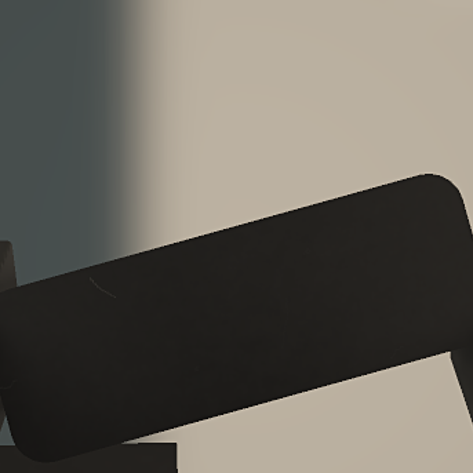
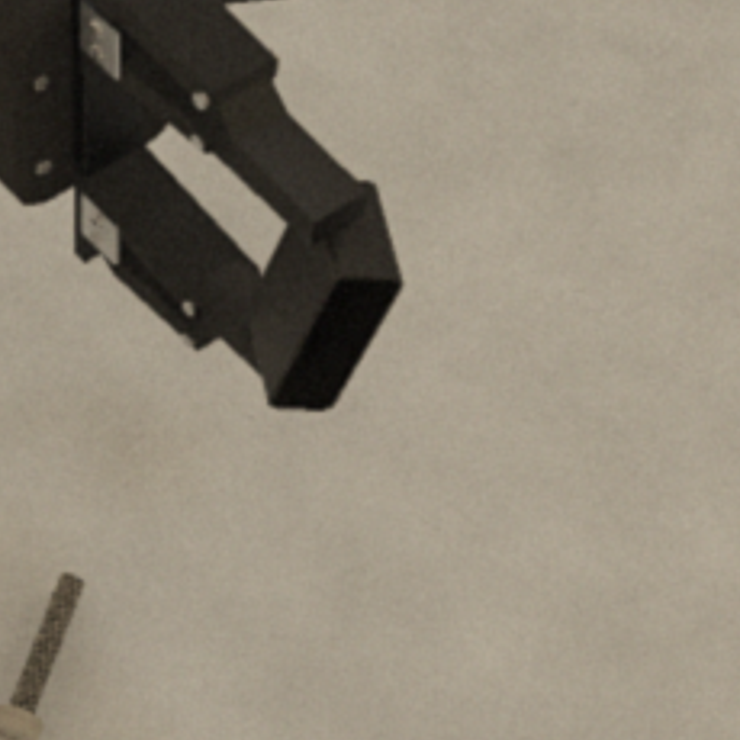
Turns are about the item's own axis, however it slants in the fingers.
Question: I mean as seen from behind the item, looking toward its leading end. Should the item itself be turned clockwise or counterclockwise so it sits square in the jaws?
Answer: clockwise

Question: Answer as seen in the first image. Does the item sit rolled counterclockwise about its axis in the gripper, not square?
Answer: yes

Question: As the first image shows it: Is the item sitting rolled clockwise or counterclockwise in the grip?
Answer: counterclockwise
